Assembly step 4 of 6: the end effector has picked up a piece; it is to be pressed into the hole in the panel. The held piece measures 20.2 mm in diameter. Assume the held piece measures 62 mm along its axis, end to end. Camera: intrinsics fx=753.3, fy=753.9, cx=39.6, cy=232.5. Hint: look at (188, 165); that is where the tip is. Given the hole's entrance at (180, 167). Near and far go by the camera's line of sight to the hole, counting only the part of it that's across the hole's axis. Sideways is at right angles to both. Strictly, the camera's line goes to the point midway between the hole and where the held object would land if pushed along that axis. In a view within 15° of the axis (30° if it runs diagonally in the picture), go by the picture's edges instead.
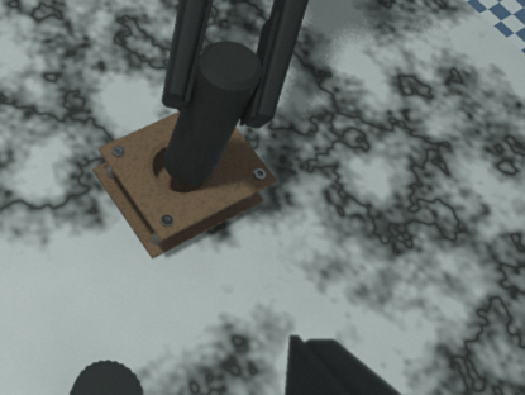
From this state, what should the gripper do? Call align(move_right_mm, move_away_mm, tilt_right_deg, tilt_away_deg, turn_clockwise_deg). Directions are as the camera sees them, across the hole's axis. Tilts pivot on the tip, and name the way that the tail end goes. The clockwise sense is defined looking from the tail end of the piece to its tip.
align(-2.3, -0.4, 2, 0, 0)

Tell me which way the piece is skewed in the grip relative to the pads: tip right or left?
right

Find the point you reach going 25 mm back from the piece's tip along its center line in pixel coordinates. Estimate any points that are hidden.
(203, 128)

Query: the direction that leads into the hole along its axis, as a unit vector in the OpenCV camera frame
[-0.08, 0.44, 0.90]

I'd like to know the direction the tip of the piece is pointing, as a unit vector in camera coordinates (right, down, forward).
[-0.05, 0.45, 0.89]

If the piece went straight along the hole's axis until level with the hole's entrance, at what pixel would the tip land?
(186, 168)

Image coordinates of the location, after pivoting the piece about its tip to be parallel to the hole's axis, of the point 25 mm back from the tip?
(205, 129)

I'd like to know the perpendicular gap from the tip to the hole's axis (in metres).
0.002

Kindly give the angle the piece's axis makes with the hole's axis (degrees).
2
